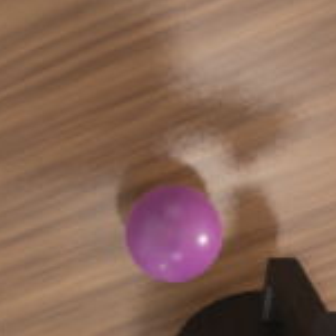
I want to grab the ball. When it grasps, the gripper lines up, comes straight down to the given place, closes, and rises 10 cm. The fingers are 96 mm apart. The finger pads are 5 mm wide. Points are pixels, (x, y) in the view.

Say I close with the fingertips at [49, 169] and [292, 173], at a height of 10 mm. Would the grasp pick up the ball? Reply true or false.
false
